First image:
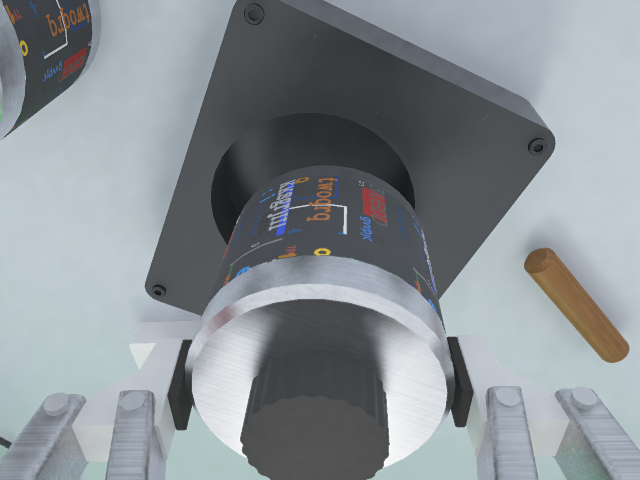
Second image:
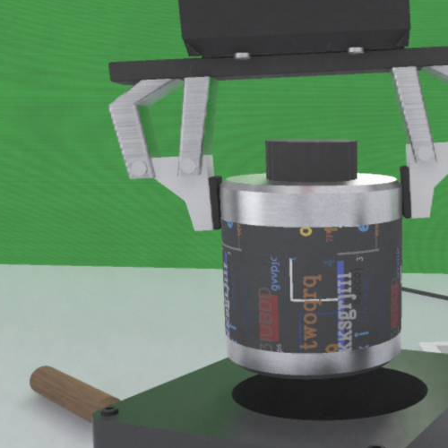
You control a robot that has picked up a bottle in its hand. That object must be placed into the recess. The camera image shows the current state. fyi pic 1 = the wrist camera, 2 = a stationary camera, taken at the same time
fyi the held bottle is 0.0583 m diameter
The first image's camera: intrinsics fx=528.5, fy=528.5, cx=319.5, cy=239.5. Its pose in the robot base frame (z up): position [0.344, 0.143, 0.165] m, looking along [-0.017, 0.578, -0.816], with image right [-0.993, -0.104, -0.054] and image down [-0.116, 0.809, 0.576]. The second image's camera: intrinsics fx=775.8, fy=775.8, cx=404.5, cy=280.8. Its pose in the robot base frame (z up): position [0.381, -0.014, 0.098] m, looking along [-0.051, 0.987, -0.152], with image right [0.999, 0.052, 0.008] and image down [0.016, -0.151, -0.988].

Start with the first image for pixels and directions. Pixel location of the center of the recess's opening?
[312, 210]
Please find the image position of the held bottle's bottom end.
[328, 250]
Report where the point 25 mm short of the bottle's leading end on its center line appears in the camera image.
[324, 301]
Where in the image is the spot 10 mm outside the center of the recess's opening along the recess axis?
[309, 227]
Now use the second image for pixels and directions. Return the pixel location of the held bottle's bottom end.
[314, 352]
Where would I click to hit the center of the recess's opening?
[330, 388]
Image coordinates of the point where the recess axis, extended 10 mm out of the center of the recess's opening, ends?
[330, 359]
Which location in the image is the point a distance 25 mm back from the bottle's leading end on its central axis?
[313, 280]
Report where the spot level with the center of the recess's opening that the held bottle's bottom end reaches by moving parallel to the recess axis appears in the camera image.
[315, 382]
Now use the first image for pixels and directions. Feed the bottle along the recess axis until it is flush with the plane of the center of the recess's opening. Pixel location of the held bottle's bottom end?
[329, 231]
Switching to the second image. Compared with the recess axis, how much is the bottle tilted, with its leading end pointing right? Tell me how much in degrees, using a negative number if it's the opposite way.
0
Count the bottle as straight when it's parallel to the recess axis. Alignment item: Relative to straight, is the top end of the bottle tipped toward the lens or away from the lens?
The top end is tipped 3° toward the lens.
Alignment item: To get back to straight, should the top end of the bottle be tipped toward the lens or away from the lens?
The top end should be tipped 3° away from the lens.
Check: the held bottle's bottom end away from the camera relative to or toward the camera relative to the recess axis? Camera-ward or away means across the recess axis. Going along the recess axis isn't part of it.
Away
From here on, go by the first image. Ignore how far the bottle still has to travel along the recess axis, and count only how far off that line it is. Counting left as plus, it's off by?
-6 mm
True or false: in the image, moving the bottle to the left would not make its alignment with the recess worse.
True
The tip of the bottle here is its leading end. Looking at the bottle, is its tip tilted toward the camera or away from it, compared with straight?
away
